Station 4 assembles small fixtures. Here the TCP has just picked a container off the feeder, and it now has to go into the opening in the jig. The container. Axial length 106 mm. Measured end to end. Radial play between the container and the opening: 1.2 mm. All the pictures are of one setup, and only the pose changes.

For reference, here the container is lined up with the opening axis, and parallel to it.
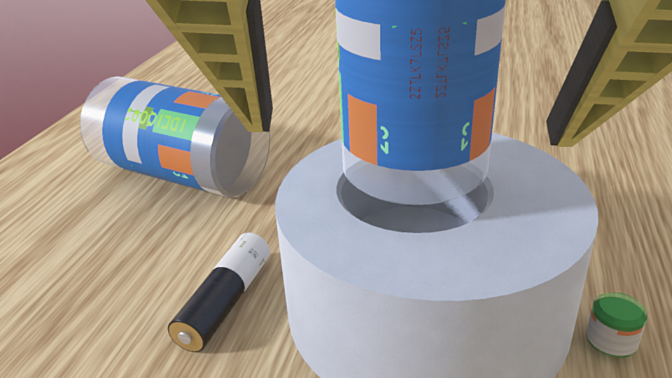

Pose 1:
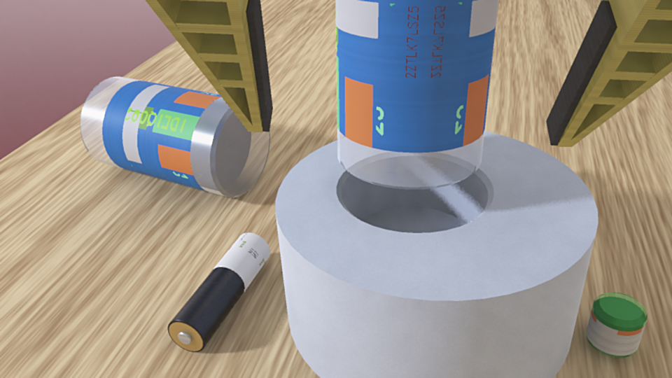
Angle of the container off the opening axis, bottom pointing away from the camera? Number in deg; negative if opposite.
-5
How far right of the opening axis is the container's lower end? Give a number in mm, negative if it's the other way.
-2.5
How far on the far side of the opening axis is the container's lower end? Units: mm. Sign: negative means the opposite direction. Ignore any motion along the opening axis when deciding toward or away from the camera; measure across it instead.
3.7
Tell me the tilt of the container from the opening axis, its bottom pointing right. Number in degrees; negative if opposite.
-1

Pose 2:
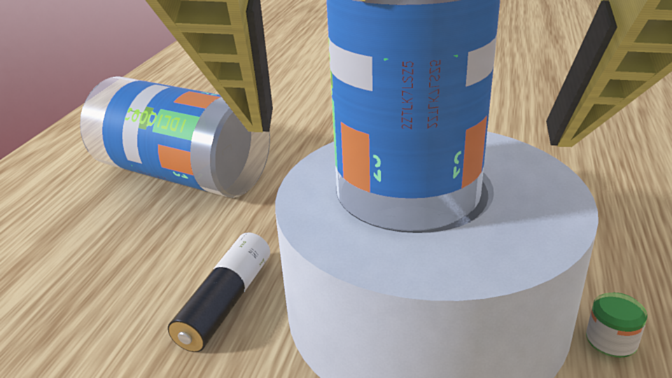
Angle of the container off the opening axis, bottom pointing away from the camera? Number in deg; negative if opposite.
0
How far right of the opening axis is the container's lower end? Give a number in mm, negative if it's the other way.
-2.4
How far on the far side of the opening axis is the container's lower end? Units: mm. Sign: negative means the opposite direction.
-4.2
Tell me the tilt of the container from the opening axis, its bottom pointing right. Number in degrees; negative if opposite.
0

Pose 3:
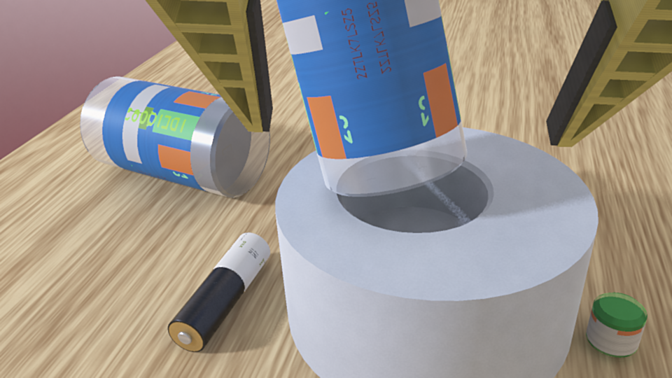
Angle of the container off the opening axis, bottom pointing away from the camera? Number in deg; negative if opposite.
-13
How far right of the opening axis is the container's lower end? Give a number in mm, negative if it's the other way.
-7.5
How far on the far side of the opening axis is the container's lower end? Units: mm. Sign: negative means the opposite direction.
-2.6
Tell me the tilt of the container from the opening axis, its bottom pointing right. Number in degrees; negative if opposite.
13

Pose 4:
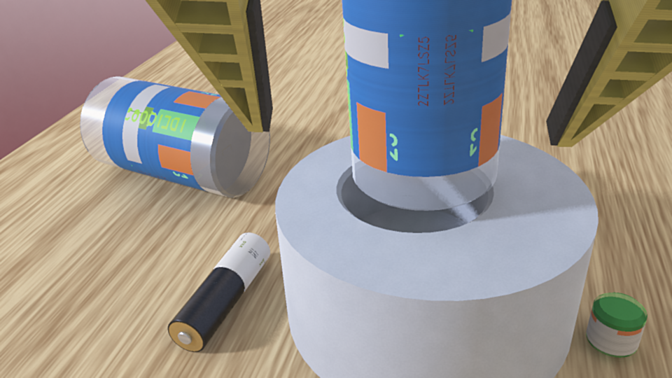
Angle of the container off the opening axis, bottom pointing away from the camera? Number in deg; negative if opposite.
0
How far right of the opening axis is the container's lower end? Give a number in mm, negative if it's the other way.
3.8
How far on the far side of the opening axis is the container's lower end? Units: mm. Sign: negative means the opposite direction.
1.0
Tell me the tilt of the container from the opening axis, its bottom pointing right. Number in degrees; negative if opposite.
1

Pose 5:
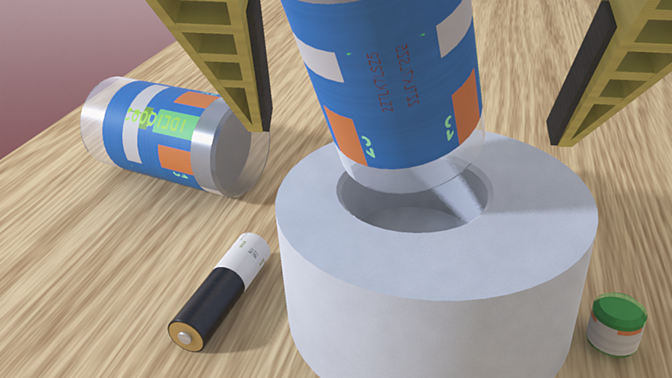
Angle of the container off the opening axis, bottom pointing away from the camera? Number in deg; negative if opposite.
18
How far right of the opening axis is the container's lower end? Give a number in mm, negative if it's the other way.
-1.6
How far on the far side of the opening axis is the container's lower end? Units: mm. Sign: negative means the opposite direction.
2.3
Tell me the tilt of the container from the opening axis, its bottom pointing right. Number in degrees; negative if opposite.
10

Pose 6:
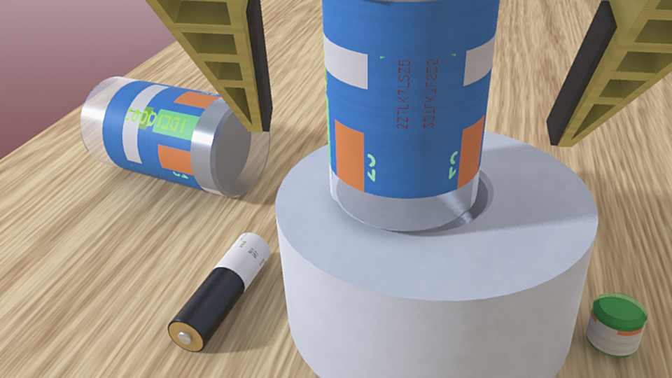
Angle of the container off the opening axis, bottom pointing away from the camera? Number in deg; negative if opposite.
1
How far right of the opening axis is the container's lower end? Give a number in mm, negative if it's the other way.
-4.6
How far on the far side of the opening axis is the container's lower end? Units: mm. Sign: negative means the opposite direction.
-7.6
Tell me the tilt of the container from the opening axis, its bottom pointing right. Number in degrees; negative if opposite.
-1

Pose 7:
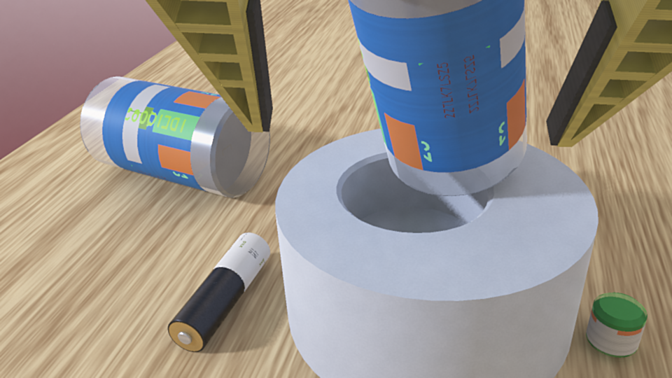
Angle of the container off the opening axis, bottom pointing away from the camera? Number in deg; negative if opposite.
16
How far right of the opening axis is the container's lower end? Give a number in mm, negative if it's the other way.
16.9
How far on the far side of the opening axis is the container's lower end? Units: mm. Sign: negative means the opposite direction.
19.4
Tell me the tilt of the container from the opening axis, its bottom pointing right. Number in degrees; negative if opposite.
9
